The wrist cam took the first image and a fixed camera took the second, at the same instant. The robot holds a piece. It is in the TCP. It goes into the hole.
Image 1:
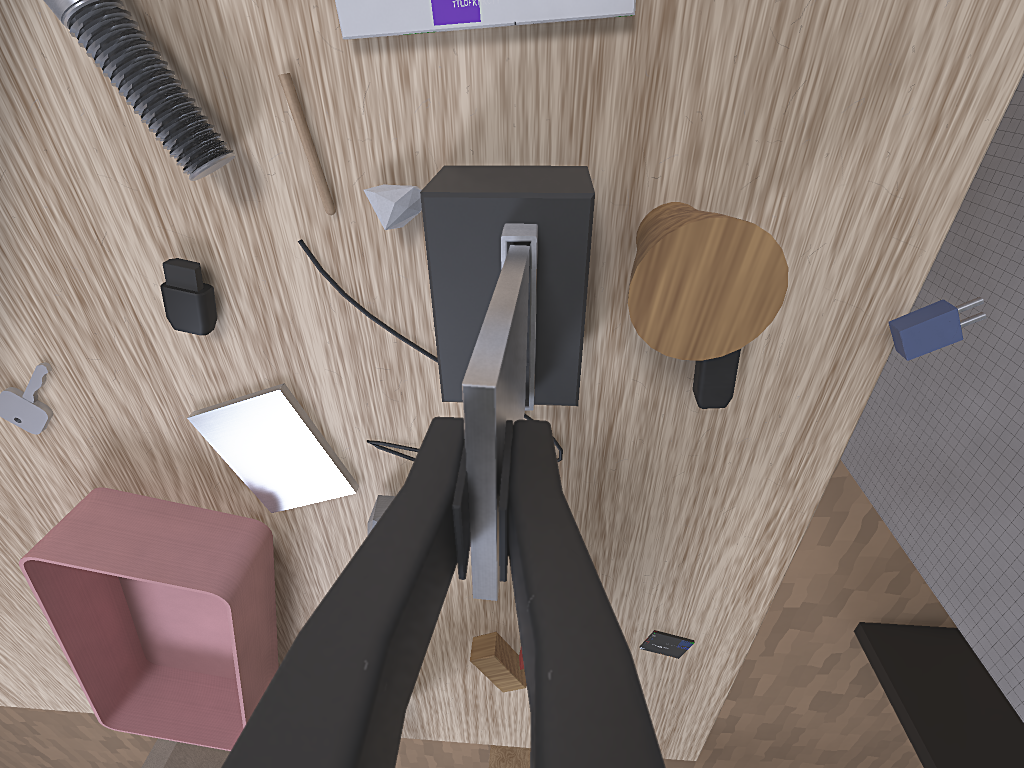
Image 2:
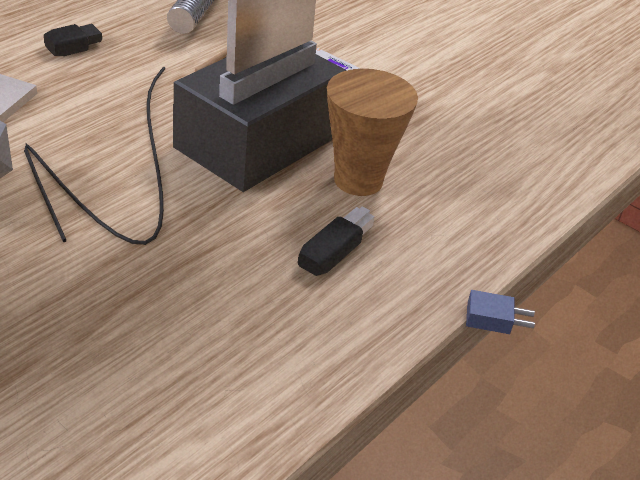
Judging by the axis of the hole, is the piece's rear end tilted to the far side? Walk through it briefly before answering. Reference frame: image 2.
If it were straight, the piece would be seen about 60° from end-on
It's seen about 62° from end-on
Its rear end leans 62 - 60 = 2° to the far side, so its leading end points to the near side
Final answer: yes
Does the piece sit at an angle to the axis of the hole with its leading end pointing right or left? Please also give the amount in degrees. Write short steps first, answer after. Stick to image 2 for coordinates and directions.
Leading end at [270, 54]
20 mm back along its center line: [272, 20]
If it were straight, that would be at [273, 21]
The difference has a component of 0.6 px left
At about 1.89 px/mm, that's 0.6 / 1.89 = 0.3 mm
Its rear end leans asin(0.3 / 20) = 1° that way, so its leading end points right
Final answer: right, 1°
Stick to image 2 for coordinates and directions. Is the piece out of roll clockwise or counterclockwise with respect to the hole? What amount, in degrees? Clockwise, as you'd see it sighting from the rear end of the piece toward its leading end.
clockwise, 1°
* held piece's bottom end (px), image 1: [518, 335]
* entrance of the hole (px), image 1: [518, 332]
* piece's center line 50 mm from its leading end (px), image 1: [499, 425]
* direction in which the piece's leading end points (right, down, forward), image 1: [0.11, -0.53, 0.84]
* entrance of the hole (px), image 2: [270, 59]
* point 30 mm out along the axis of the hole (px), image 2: [274, 9]
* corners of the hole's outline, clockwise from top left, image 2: [224, 75], [303, 38], [312, 43], [234, 81]
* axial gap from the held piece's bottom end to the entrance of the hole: 2.6 mm
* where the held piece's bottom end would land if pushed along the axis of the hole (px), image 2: [270, 58]
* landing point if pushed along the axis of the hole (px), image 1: [518, 331]
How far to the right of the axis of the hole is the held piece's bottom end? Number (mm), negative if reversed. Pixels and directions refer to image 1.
-0.1
